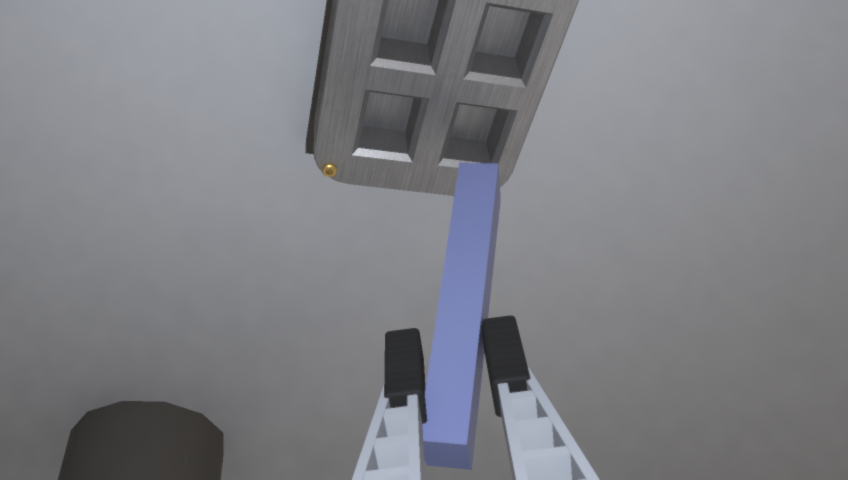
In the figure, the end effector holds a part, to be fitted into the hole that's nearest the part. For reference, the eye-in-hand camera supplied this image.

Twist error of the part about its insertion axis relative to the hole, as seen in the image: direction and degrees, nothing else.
counterclockwise 19°
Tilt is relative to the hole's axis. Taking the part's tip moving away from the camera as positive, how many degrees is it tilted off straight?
-7°
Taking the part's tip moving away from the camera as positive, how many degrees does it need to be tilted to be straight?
7°
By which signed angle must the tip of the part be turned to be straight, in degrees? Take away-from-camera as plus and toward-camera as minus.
+7°
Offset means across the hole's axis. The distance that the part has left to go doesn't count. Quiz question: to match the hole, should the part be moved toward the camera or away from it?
Toward it
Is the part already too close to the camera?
No
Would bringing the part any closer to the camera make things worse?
No
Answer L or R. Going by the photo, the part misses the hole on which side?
L
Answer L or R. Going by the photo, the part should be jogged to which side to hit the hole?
R
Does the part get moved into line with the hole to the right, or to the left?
right
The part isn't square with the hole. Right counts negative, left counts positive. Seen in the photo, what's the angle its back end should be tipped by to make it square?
-14°
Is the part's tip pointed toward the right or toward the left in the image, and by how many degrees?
Toward the right, 14°
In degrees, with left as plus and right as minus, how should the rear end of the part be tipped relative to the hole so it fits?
-14°
